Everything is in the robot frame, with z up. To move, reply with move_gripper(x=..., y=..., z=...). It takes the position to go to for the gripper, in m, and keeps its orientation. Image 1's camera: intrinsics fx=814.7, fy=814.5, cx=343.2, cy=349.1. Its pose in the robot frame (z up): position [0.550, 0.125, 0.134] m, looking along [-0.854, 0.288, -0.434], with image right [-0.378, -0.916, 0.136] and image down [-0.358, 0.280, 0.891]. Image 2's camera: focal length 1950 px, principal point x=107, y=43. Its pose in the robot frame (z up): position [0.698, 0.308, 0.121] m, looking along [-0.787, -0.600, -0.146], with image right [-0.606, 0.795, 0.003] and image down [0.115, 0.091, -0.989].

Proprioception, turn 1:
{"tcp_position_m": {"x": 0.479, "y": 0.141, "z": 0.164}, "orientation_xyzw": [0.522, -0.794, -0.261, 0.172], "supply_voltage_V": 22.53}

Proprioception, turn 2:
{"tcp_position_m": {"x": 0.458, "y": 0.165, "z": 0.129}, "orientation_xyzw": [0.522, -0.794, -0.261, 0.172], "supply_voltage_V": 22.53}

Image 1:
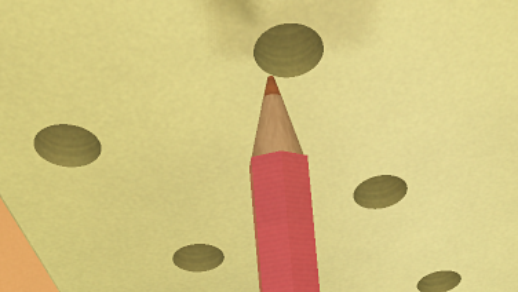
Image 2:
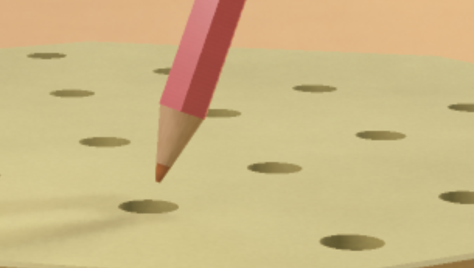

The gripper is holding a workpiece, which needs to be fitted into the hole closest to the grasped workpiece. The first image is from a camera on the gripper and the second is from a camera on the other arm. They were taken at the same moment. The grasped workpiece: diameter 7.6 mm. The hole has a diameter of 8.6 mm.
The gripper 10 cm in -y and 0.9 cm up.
move_gripper(x=0.458, y=0.065, z=0.138)
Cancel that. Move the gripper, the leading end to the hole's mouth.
move_gripper(x=0.457, y=0.163, z=0.125)
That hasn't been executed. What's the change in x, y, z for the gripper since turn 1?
{"x": -0.021, "y": 0.024, "z": -0.035}
